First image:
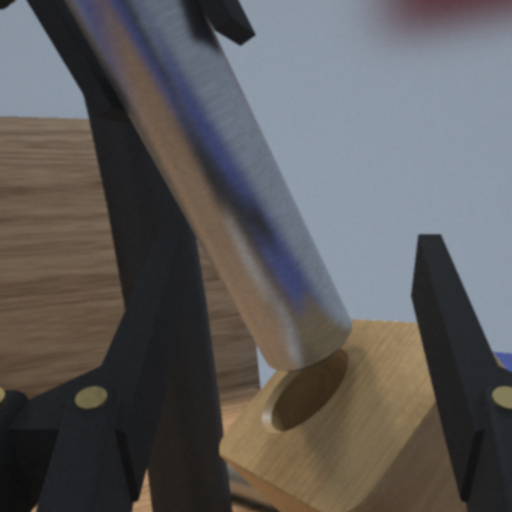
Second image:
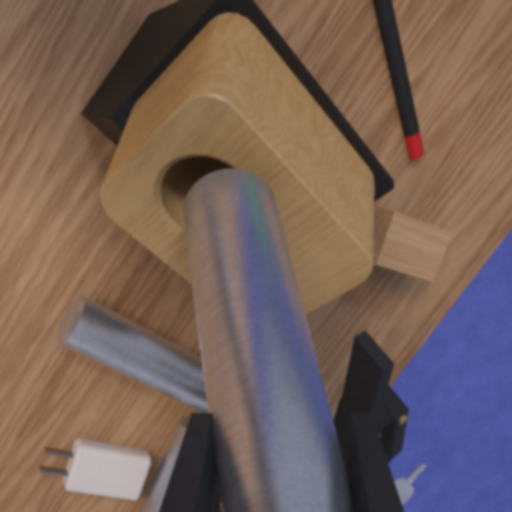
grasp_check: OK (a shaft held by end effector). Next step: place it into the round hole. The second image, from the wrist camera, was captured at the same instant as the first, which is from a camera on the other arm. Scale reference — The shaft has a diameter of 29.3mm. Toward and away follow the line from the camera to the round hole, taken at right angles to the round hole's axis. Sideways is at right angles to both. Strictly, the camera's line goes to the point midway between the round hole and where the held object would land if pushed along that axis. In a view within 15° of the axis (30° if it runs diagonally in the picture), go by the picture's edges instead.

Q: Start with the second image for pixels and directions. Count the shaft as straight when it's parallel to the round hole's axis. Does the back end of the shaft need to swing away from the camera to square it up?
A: Yes
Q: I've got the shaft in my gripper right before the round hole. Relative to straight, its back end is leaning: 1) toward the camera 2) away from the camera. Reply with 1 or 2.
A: 1
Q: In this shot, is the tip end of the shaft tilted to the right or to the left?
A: It's tilted to the left.
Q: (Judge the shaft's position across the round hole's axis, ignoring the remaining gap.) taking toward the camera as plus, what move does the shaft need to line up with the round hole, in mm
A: -7.6 mm
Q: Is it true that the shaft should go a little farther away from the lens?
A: Yes
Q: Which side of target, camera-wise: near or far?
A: Near.
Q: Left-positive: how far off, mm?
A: -7.5 mm
